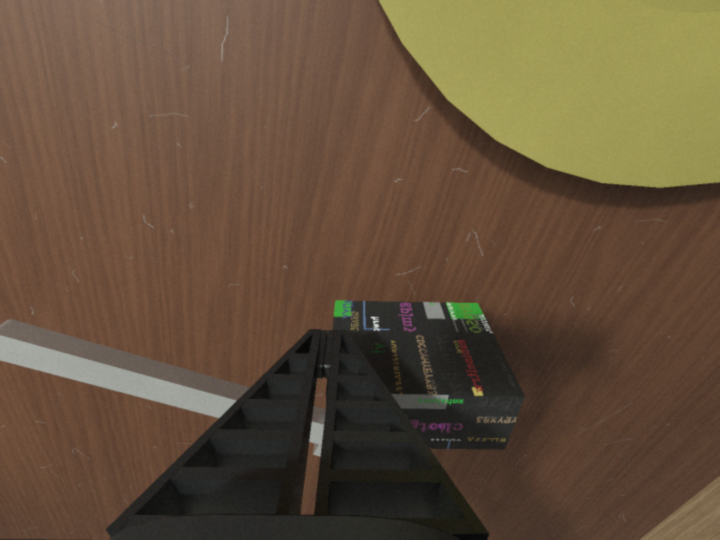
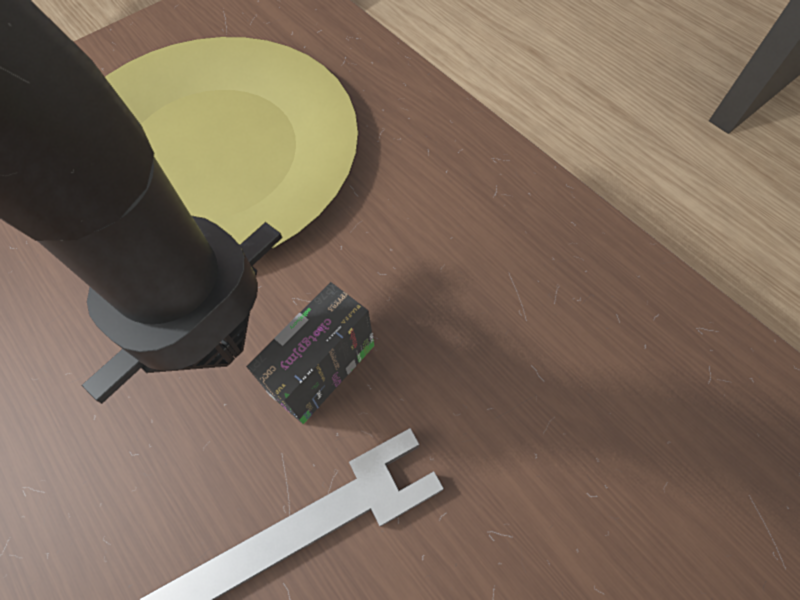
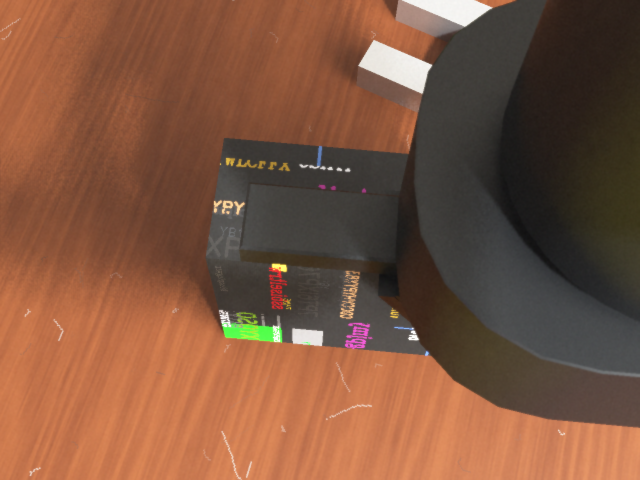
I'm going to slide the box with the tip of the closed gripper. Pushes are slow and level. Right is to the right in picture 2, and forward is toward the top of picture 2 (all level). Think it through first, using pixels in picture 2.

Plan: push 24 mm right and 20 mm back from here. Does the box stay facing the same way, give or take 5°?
Center of mass: (316, 355)
Path: (232, 355) to (266, 386)
Looking along the push, its line passes 38 mm right of the center of mass.
Pushing on the right turns it counterclockwise.
Answer: No.
